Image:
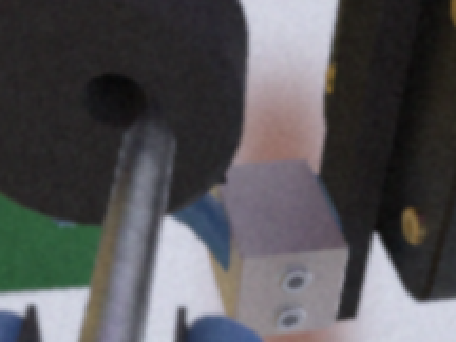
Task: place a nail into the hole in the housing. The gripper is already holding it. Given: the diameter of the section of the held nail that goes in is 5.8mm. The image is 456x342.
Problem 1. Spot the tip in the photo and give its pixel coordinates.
(157, 100)
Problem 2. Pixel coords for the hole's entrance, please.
(114, 100)
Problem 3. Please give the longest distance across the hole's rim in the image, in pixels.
66 px
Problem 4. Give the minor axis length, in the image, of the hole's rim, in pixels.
53 px
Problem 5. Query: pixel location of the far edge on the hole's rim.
(109, 126)
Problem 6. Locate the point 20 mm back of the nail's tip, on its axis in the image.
(136, 208)
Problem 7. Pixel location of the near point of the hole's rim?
(120, 74)
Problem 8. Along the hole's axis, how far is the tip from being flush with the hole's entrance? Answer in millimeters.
0.8 mm
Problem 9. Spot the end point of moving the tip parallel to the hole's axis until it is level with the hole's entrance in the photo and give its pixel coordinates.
(158, 96)
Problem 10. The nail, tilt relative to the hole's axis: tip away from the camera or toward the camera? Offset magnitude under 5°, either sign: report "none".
none
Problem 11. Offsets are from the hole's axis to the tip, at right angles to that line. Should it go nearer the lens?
No
